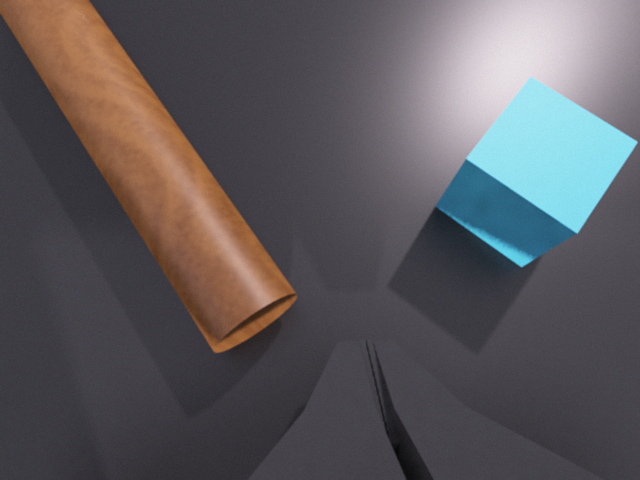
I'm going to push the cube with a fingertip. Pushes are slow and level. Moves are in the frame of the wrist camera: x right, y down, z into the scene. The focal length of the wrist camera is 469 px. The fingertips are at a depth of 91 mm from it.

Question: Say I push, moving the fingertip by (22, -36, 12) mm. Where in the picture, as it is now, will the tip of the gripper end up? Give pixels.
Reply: (460, 179)

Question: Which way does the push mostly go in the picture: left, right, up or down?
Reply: up

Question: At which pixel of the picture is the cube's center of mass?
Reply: (525, 177)

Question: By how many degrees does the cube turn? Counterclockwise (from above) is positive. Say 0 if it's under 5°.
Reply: -20
